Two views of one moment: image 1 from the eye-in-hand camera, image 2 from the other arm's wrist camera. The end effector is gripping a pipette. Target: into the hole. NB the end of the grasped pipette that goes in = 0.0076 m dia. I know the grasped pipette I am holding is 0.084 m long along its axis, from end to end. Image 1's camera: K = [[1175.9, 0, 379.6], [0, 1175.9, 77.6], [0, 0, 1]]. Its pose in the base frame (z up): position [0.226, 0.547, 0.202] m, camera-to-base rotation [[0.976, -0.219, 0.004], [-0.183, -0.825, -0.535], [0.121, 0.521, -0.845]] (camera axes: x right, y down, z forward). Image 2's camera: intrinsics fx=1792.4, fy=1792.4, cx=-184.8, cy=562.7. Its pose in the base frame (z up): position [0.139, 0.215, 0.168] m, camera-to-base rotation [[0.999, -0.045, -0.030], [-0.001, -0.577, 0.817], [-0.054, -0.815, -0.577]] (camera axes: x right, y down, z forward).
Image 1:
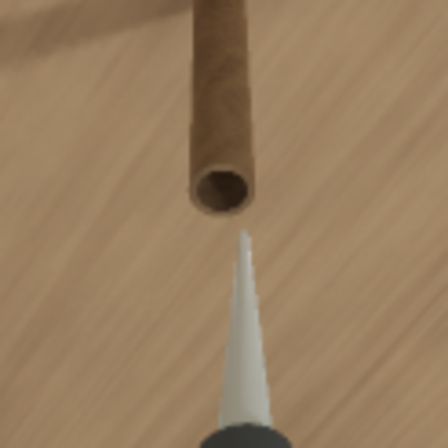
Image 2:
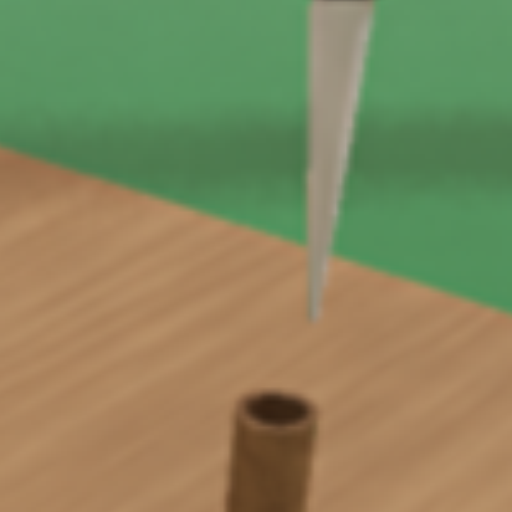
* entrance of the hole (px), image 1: (222, 191)
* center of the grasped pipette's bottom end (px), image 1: (243, 234)
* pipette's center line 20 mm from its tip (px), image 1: (244, 320)
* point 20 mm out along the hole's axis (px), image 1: (223, 268)
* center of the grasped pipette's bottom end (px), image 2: (312, 319)
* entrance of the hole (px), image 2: (276, 410)
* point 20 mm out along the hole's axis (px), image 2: (290, 279)
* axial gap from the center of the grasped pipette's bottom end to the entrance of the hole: 13.6 mm
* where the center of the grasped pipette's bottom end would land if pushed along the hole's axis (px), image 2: (301, 407)
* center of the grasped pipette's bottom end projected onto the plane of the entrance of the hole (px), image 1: (241, 184)
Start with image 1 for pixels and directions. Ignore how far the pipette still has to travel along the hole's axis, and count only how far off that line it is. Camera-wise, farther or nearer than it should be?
Nearer
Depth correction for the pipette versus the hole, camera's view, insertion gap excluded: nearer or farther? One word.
farther
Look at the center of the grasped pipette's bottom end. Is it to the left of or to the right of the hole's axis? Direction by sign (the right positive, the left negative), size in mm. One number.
3.3
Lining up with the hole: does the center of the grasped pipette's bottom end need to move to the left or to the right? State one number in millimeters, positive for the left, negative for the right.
3.3
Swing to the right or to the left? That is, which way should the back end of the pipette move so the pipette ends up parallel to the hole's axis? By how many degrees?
1° right
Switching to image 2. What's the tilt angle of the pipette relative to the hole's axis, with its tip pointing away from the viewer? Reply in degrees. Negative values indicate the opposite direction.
0
